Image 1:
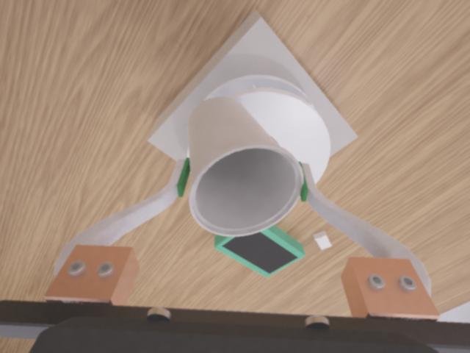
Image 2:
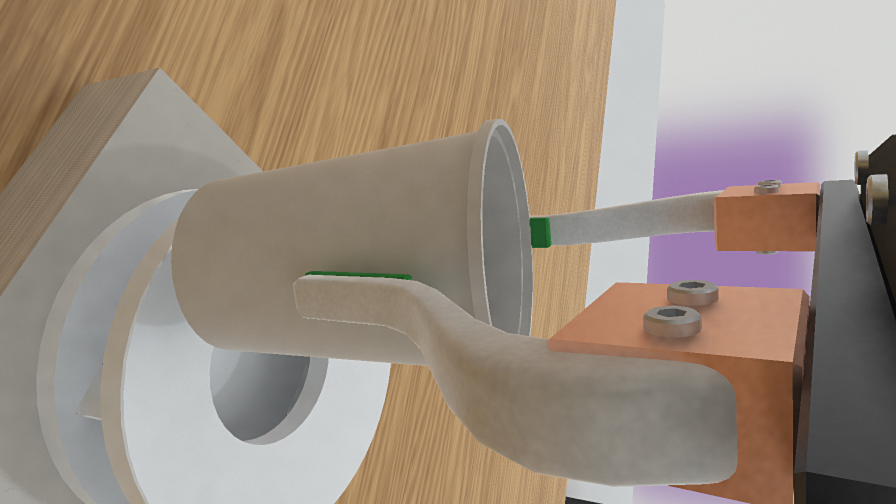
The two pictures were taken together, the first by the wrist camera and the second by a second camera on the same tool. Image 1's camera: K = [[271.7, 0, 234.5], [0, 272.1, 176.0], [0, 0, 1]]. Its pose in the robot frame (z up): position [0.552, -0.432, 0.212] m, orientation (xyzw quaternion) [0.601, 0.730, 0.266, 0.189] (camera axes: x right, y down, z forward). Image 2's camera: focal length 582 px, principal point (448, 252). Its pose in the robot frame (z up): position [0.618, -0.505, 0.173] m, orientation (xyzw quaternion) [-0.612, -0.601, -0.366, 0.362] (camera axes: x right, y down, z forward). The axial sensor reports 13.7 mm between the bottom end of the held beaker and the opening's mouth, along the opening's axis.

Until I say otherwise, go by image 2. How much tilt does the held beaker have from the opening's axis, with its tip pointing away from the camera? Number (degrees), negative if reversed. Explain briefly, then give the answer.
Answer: If it were straight, the held beaker would be seen about 42° from end-on
It's seen about 53° from end-on
Its tail end leans 53 - 42 = 11° away from the camera, so its tip points toward the camera
Answer: -11
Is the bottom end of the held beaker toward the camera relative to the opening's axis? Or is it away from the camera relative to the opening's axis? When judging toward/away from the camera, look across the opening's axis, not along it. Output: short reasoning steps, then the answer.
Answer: Image 2: tip at (234, 264), opening at (276, 361)
Image 1: tip at (219, 127), opening at (250, 158)
Let g be the gap along the axis, d the offset away from image 2's camera, and s the offset downward in image 2
s ≈ -21.2 mm
In image 2 it looks -11.5 mm out along the axis: 0.72 g + 0.69 d + 0.06 s = -11.5
In image 1 it looks -14.2 mm across the axis (right is positive): 0.86 d - 0.51 s = -14.2
Solving: g = 13.7 mm, d = -29.1 mm
Answer: Toward
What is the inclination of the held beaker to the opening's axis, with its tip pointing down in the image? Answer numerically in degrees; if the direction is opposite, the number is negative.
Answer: 4
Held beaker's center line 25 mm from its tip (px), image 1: (229, 151)
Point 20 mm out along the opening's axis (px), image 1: (253, 177)
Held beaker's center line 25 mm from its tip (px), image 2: (344, 258)
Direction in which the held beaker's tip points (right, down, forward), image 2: [-0.95, 0.05, 0.29]
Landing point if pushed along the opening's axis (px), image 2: (189, 263)
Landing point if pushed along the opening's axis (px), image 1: (219, 116)
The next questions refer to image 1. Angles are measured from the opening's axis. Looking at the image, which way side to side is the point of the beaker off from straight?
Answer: Left
